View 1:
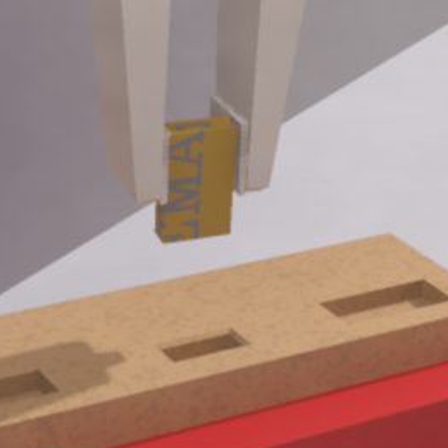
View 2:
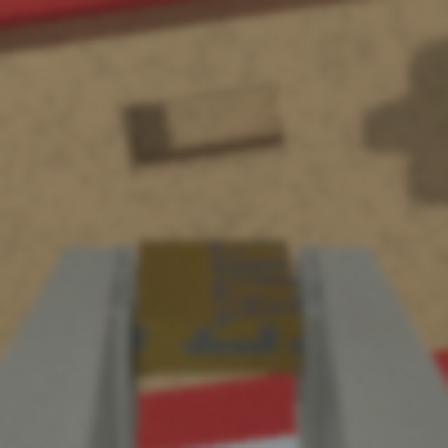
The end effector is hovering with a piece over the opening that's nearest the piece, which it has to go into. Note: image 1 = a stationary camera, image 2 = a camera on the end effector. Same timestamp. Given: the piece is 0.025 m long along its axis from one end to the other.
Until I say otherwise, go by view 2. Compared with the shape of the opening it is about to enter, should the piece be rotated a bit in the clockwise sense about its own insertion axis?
No

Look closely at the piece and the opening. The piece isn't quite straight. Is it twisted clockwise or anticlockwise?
clockwise

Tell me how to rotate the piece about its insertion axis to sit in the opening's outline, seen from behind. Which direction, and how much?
Counterclockwise, 9 degrees

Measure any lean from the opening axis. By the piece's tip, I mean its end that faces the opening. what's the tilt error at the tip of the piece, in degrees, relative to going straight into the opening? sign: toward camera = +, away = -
-6°

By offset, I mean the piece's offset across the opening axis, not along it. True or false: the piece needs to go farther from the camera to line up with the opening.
False

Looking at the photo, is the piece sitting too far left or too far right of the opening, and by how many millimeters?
Too far right, 0.7 mm

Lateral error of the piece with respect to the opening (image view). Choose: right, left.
Right

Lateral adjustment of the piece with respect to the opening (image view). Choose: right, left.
Left
